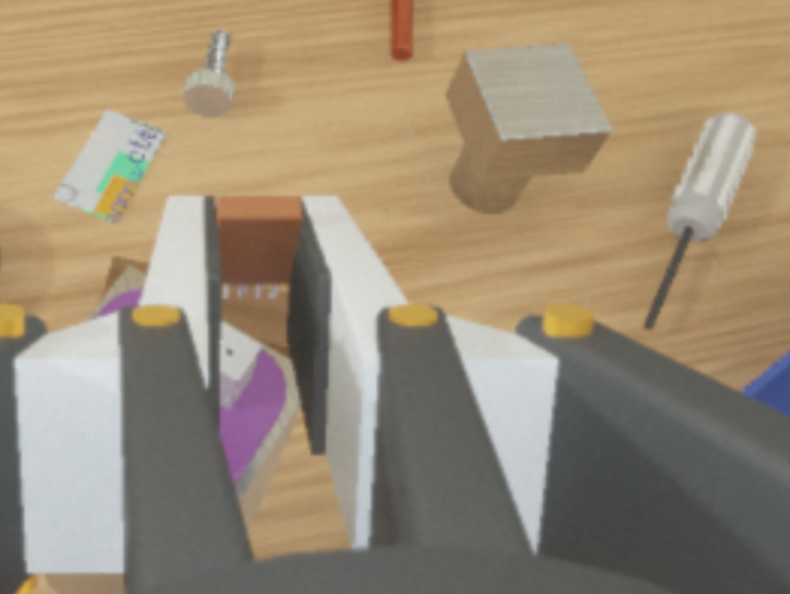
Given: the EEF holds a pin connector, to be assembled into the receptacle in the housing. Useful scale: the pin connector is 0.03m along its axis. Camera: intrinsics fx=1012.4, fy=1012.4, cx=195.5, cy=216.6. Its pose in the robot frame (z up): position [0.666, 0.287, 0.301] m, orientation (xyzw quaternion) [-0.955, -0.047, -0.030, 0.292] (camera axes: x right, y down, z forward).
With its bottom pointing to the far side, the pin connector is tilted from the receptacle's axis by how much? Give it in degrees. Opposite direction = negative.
7
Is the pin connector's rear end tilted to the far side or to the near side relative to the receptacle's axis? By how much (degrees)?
7° to the near side
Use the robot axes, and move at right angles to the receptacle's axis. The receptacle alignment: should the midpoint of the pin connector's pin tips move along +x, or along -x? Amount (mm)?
4.6 mm -x
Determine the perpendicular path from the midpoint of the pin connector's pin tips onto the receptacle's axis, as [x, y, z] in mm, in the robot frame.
[-4.6, 0.0, 0.0]
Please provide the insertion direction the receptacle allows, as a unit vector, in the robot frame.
[0.00, 0.00, -1.00]
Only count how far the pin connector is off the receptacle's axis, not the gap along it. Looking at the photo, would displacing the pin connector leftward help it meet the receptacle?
Yes
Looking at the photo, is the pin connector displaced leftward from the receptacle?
No
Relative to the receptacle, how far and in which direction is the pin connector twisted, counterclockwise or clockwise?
It's twisted 32° counterclockwise.
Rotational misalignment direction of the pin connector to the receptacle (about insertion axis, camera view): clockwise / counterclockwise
counterclockwise
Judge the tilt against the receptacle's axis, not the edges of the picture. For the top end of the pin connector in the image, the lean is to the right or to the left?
left
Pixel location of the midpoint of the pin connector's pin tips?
(249, 295)
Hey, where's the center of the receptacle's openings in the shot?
(210, 340)
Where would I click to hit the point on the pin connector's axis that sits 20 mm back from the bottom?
(256, 239)
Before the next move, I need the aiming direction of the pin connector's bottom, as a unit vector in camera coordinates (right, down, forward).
[0.00, 0.46, 0.89]
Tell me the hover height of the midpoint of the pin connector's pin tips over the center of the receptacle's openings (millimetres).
16.8
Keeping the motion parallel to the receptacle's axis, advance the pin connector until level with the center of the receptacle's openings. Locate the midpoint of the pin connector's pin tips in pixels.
(236, 342)
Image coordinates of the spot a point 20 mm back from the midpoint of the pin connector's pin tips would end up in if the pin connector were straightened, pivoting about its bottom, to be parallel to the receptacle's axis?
(267, 226)
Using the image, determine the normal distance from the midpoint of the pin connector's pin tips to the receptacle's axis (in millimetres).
4.6
